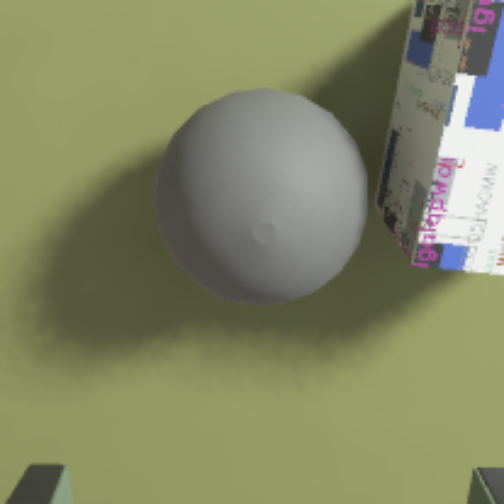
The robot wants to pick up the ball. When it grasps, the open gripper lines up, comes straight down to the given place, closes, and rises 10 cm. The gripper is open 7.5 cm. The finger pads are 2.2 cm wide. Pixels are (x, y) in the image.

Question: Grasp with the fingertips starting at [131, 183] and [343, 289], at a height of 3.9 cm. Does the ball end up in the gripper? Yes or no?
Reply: Yes
